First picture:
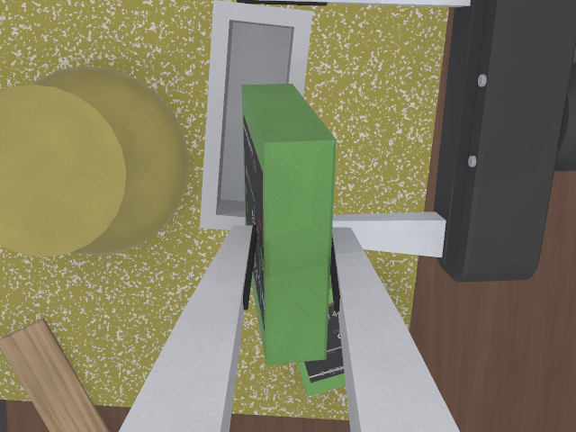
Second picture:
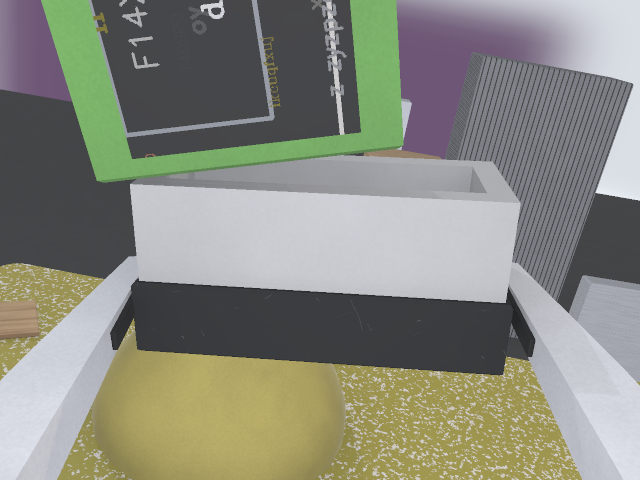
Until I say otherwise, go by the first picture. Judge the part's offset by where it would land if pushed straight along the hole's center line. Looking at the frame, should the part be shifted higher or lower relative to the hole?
Higher
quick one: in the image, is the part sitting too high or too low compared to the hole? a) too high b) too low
b
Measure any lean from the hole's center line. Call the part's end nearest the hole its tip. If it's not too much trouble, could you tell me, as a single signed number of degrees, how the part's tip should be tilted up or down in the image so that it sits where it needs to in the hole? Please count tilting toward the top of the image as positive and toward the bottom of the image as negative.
-8°
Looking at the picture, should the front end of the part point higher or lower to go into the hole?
lower
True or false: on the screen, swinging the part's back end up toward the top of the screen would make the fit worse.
False
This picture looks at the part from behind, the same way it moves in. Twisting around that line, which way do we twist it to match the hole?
Clockwise.
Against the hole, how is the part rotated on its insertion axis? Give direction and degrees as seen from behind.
Anticlockwise 6°
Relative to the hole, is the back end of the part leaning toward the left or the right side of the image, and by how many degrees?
Toward the right side, 7 degrees
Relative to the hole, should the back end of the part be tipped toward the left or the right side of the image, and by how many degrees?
Toward the left side, 7 degrees
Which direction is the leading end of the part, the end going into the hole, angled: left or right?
left
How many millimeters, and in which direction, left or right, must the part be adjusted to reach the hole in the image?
5 mm, left
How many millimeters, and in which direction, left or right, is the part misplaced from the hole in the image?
5 mm, right
